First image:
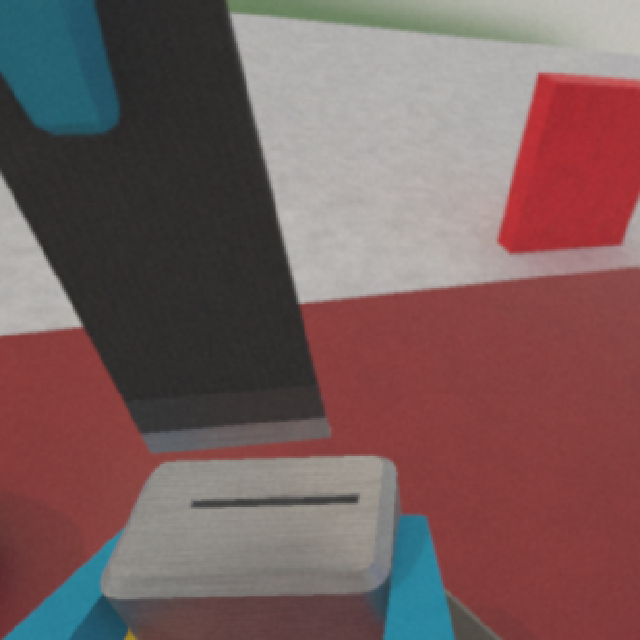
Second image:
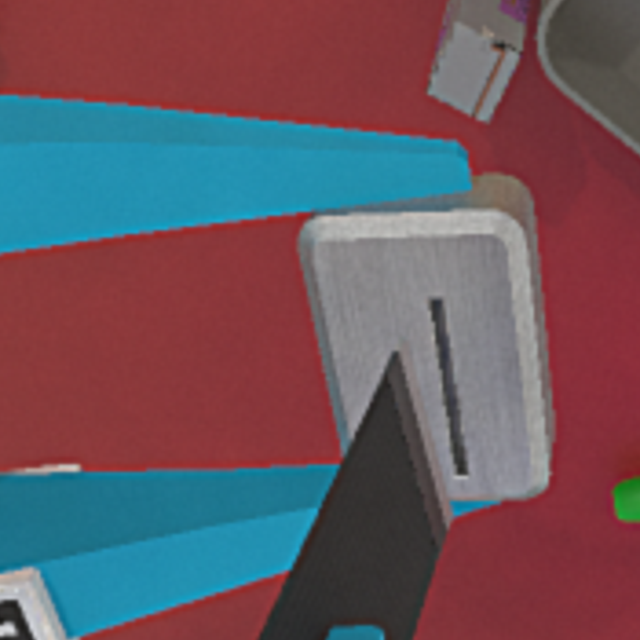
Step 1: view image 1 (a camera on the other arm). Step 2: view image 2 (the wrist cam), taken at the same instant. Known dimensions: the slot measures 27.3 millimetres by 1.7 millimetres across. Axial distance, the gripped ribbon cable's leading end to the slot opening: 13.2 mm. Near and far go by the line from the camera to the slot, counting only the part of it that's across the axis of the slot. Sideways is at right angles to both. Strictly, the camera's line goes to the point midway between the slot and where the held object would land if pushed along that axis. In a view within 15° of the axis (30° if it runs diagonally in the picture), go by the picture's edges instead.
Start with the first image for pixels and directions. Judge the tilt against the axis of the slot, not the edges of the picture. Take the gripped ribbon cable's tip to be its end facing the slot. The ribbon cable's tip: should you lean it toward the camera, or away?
toward
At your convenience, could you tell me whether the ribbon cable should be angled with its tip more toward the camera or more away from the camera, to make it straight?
Toward
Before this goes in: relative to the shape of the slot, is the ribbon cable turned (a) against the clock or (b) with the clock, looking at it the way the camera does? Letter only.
a
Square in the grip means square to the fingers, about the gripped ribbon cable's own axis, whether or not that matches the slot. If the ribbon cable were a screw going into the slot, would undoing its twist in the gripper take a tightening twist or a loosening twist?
It would take a tightening twist of 5 degrees.
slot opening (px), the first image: [274, 500]
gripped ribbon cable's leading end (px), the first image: [241, 443]
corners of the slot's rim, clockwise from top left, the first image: [193, 499], [357, 494], [356, 502], [190, 506]
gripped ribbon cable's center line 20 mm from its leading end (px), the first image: [198, 330]
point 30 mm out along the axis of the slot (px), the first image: [223, 343]
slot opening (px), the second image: [448, 392]
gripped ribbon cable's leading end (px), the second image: [427, 429]
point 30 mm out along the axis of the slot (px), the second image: [416, 514]
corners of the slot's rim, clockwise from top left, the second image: [428, 300], [441, 299], [467, 475], [455, 476]
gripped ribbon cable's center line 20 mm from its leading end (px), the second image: [394, 518]
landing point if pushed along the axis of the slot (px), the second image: [441, 381]
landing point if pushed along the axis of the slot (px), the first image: [263, 504]
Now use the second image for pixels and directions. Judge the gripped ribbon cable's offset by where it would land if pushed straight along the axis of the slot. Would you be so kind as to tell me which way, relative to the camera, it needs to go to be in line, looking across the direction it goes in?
Away from the camera
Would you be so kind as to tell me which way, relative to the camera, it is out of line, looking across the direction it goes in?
Toward the camera
